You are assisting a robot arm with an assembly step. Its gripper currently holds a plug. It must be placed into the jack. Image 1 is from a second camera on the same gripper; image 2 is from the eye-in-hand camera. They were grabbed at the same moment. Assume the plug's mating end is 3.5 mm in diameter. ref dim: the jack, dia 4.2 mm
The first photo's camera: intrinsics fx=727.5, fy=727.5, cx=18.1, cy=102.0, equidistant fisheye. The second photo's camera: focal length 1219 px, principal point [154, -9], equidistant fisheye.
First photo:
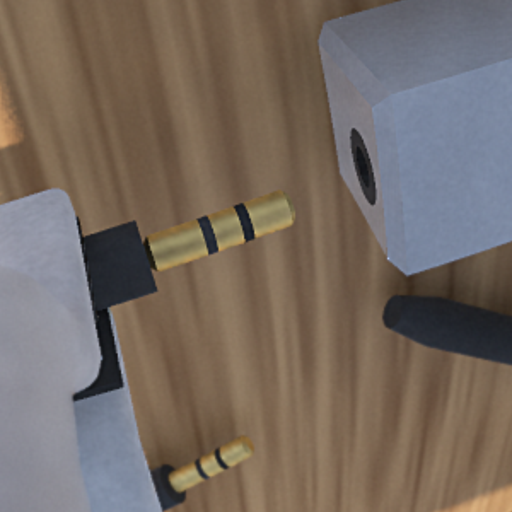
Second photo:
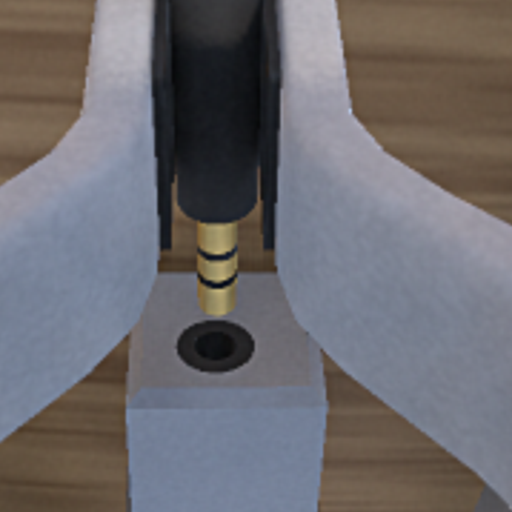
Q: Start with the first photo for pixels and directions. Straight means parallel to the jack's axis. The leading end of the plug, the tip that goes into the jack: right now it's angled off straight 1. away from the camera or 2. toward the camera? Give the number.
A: 1

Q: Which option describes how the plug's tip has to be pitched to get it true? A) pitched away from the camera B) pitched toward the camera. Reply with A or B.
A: B

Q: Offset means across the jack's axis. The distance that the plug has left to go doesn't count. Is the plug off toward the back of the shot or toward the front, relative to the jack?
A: Toward the front

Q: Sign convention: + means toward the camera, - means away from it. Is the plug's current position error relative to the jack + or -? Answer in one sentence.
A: The error is +.

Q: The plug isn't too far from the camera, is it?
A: No, it isn't.

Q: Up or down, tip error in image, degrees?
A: Up 5°

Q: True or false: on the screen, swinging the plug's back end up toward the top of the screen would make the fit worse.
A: False

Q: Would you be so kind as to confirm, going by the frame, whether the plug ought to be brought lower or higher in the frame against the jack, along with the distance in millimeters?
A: Higher, 1.7 mm

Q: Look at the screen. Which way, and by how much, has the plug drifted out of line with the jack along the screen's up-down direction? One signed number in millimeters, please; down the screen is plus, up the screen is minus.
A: +1.7 mm

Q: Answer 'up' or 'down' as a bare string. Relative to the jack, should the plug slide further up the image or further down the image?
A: up
